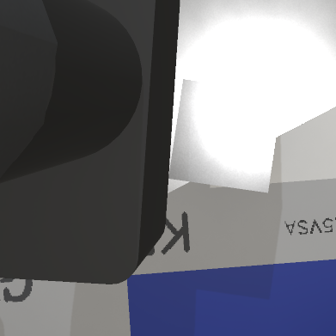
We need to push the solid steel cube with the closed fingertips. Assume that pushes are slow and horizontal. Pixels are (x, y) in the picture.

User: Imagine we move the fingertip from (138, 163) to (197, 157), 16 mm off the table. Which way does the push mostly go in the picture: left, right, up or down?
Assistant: right

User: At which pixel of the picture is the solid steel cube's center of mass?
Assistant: (229, 132)

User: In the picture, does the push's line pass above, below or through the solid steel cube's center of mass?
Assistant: Below it

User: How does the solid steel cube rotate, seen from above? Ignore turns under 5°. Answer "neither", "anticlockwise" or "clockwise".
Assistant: anticlockwise
